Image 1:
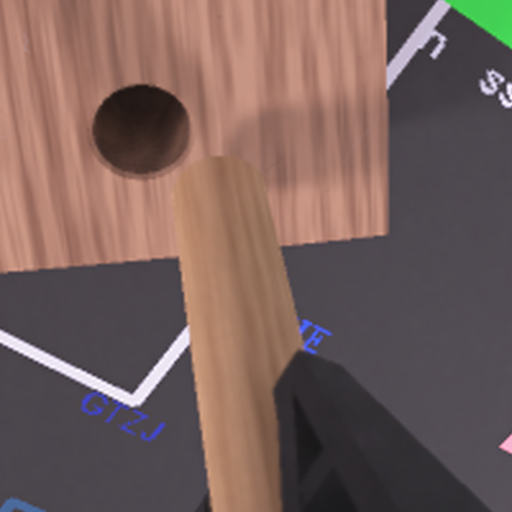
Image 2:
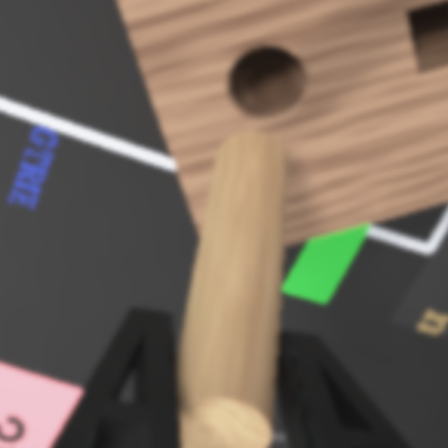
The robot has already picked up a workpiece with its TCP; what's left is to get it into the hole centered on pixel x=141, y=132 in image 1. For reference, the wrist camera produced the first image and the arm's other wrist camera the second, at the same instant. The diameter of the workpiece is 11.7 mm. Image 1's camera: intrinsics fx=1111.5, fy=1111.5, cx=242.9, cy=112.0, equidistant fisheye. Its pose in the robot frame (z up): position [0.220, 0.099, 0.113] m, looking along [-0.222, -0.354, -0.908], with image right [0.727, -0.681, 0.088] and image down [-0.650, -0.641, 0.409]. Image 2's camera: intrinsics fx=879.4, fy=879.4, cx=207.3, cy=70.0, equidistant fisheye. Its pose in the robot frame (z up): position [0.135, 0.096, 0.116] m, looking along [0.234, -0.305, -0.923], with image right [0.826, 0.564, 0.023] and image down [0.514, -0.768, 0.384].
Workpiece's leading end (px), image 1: (218, 194)
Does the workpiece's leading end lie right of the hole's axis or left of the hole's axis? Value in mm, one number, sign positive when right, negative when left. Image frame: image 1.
9.1
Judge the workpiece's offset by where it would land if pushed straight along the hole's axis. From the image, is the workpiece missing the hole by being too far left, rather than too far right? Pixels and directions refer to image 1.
No
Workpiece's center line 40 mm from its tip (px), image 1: (263, 438)
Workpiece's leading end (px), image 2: (252, 162)
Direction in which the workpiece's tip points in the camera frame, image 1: [-0.13, -0.53, 0.84]
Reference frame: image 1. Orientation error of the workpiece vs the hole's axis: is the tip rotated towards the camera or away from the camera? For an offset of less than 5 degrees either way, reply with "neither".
Towards
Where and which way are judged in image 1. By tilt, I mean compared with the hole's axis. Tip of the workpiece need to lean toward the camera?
No
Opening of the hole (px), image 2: (268, 83)
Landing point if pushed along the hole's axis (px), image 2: (248, 139)
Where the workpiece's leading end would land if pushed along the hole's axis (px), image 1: (214, 165)
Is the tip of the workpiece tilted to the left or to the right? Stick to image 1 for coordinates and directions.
The tip is tilted to the left.
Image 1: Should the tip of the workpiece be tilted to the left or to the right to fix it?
The tip should be tilted to the right.
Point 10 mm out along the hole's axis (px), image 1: (142, 167)
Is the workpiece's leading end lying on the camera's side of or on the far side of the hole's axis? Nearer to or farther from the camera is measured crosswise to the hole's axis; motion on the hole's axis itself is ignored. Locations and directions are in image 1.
Far side
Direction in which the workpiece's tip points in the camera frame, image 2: [0.11, -0.44, 0.89]
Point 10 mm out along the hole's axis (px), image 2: (273, 109)
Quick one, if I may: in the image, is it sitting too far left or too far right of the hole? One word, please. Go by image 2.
left
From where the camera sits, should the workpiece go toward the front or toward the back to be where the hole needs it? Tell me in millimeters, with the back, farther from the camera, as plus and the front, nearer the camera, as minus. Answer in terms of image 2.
-9.5 mm
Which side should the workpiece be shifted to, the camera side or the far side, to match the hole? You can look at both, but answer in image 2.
The camera side, 9.5 mm.
